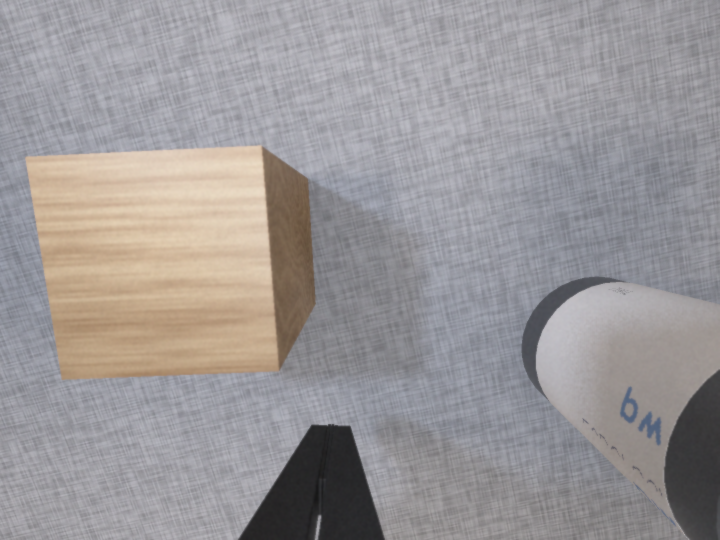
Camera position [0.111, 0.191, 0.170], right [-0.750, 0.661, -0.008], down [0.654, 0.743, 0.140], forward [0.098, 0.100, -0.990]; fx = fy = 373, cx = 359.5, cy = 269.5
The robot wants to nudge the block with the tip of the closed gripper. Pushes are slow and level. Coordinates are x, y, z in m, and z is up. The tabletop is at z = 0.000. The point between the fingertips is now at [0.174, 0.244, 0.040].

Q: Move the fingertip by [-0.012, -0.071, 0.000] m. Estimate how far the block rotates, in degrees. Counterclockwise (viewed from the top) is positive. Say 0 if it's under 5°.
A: 0

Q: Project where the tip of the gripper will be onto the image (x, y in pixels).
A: [221, 277]

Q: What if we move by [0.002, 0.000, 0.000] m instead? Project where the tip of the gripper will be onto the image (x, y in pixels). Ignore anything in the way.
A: [327, 441]

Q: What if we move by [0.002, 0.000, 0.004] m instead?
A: [326, 447]
